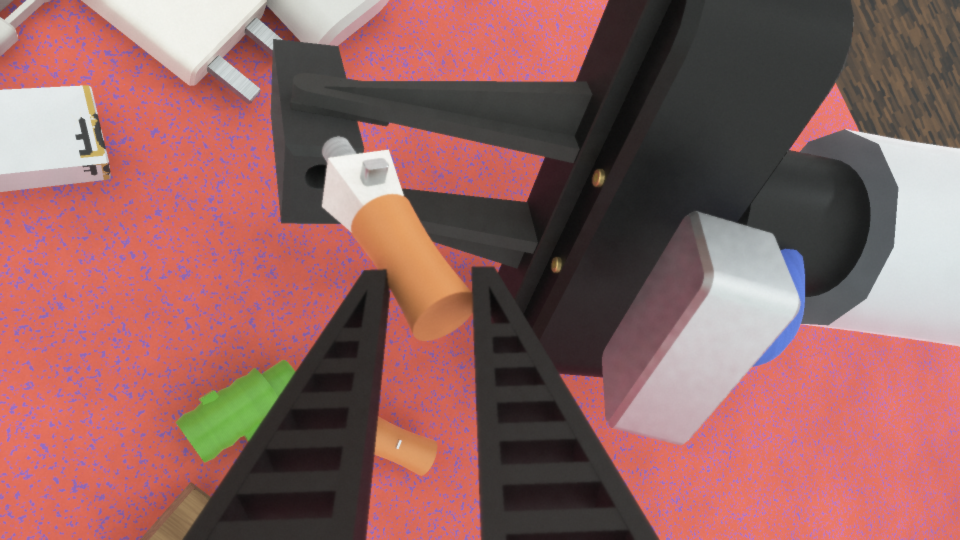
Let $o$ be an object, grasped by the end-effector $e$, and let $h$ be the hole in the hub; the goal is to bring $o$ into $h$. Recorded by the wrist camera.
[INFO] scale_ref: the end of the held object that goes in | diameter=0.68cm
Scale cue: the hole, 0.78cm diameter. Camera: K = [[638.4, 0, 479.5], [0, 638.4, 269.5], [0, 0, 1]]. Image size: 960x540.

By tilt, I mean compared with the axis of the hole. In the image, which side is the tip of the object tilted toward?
Left

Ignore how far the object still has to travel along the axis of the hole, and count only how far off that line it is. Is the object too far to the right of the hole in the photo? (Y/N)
Y

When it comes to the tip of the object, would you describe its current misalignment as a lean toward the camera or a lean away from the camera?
Toward

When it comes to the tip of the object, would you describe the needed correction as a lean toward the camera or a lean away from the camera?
Away

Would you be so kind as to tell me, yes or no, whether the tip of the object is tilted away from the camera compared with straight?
No

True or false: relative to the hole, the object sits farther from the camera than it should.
False

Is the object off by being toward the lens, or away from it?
Toward the lens, 13.6 mm.

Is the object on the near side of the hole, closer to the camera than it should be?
Yes
